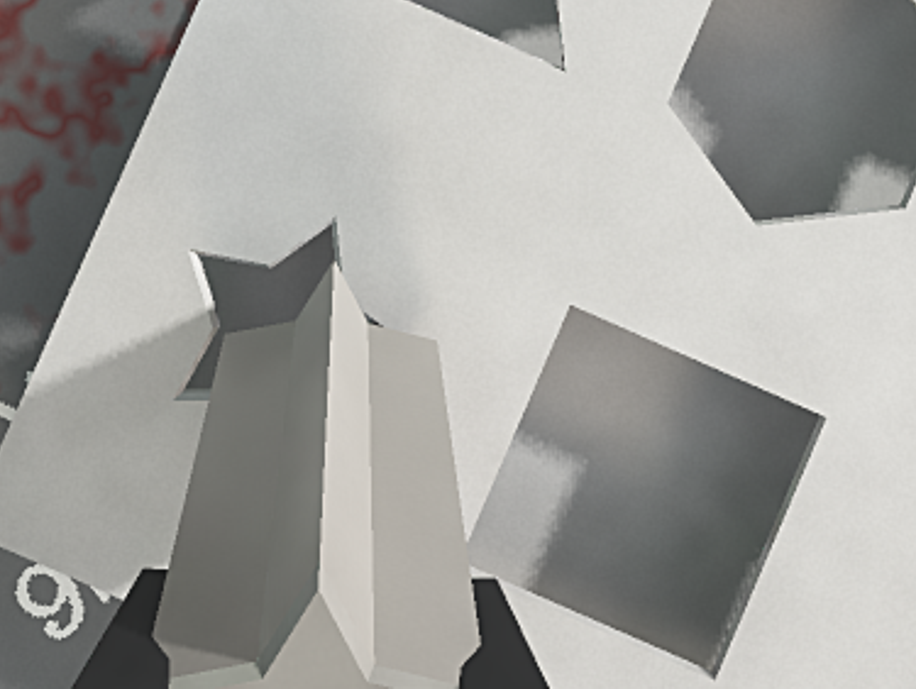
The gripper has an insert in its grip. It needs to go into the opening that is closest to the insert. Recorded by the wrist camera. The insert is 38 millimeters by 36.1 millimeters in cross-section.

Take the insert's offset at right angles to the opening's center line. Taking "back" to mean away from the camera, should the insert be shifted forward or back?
forward

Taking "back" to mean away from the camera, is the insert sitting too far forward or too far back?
too far back

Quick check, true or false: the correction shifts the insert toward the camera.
True

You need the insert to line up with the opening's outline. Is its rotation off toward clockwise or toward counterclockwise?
It's off toward counterclockwise.

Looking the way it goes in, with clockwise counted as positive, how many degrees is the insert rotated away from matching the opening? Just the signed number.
-22

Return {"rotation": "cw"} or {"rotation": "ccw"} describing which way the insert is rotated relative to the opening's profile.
{"rotation": "ccw"}

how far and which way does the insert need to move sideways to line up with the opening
8.9 mm left

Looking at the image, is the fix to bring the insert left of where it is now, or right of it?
The fix is to bring it left.
